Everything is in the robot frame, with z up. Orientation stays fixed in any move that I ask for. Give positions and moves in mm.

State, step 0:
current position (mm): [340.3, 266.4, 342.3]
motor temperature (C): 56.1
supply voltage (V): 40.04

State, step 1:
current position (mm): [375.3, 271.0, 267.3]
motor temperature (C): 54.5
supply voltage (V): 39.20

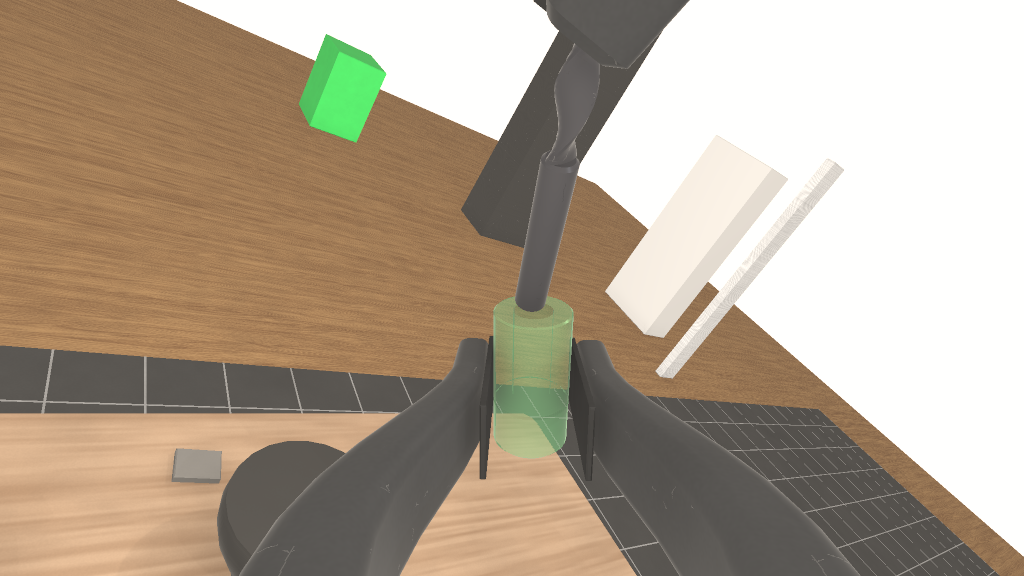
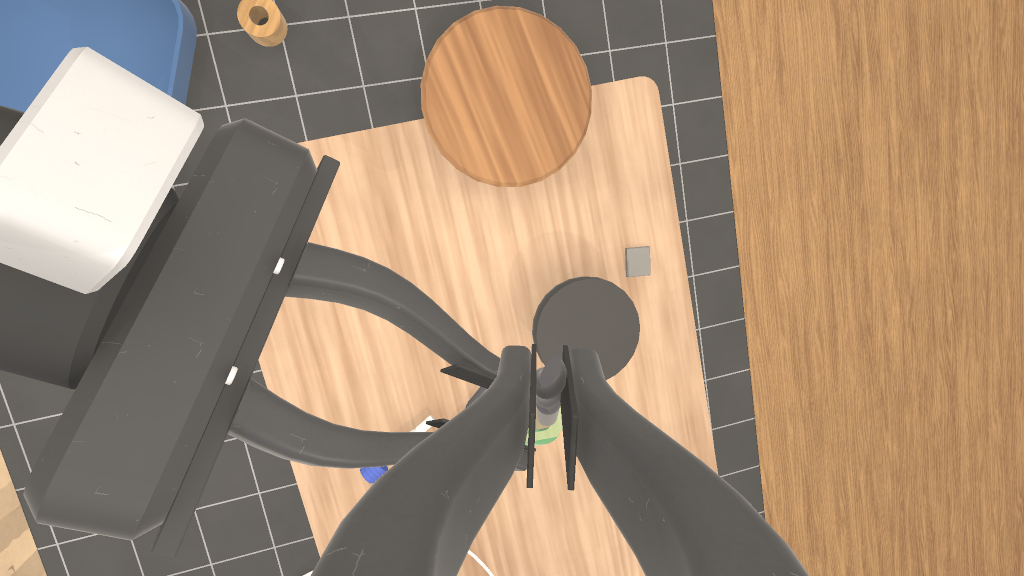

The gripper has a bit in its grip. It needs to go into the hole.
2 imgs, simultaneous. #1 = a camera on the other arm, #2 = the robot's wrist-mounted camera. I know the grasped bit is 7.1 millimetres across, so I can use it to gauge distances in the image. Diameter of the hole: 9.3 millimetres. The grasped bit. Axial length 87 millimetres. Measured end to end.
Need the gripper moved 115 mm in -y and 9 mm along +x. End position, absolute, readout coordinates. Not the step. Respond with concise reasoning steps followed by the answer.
Now at [375.3, 271.0, 267.3]
Move by [9.0, -115.0, 0.0]
x: 375.3 + 9.0 = 384.3
y: 271.0 - 115.0 = 156.0
z: 267.3 + 0.0 = 267.3
Answer: [384.3, 156.0, 267.3]
